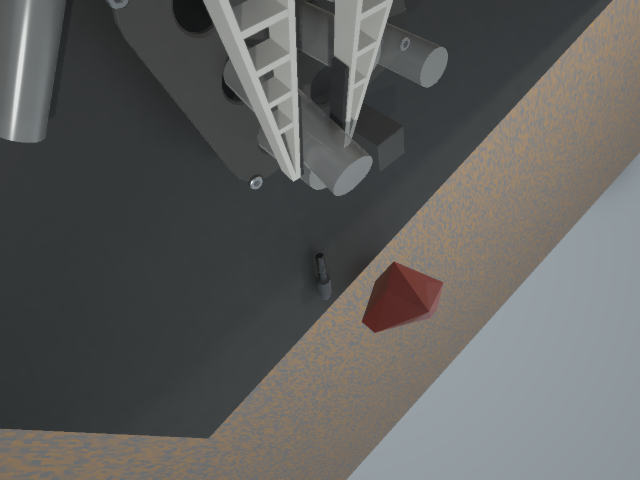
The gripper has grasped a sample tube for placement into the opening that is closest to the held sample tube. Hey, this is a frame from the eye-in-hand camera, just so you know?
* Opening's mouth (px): [243, 80]
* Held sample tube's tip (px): [241, 66]
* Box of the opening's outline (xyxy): [223, 56, 263, 102]
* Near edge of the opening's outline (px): [227, 69]
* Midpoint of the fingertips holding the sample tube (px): [316, 156]
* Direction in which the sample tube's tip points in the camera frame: [-0.64, -0.70, 0.32]
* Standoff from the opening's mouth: 2.1 mm
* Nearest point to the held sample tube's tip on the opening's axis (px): [246, 82]
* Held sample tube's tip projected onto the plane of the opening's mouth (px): [238, 64]
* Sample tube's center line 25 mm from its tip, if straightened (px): [281, 92]

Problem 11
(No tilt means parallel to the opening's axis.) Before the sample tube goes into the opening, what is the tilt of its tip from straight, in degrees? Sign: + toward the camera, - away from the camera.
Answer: +11°

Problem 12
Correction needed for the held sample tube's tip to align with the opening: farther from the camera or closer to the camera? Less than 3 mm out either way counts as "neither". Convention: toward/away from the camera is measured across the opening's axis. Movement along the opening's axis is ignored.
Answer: Farther

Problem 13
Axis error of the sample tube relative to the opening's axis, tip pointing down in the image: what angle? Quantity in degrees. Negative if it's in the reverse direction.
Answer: -9

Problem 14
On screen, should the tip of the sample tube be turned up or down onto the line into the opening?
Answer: down
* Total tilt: 14 degrees
